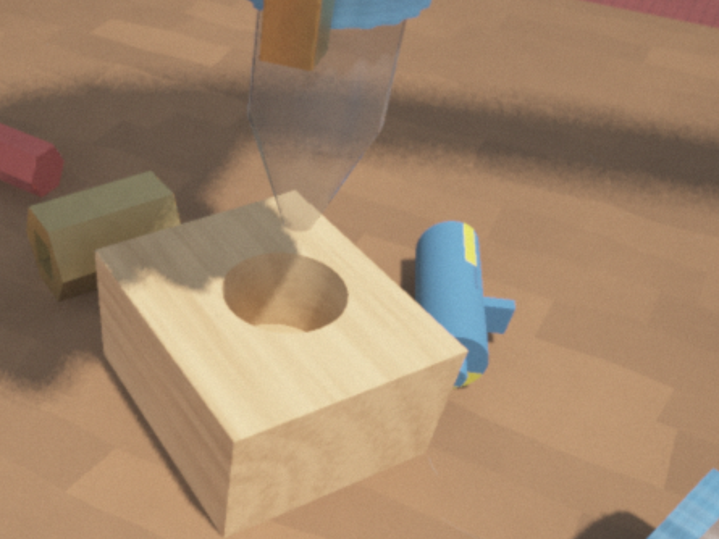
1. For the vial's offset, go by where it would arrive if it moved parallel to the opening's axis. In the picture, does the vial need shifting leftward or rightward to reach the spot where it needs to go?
It needs shifting leftward.
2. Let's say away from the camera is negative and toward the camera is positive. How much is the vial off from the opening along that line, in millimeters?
-1.9 mm
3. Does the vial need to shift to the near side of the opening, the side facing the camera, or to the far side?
near
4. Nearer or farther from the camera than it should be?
farther
